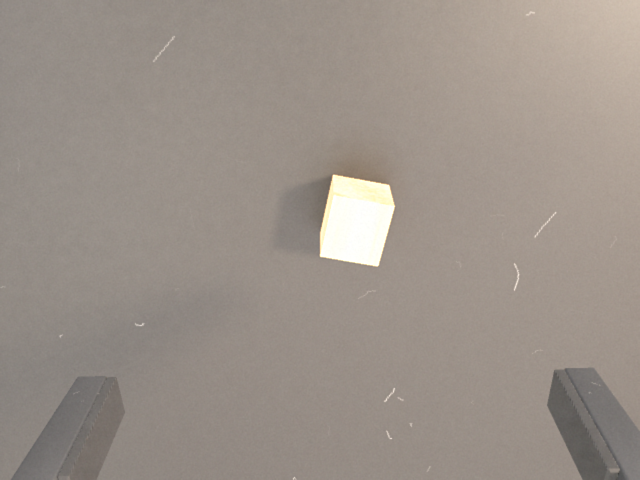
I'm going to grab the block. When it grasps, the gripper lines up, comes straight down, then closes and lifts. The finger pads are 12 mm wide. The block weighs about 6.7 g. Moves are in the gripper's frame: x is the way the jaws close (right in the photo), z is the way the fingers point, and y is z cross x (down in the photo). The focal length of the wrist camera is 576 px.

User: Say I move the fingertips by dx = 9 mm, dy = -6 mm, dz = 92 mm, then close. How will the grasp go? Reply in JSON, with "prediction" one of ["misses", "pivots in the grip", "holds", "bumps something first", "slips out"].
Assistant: {"prediction": "holds"}
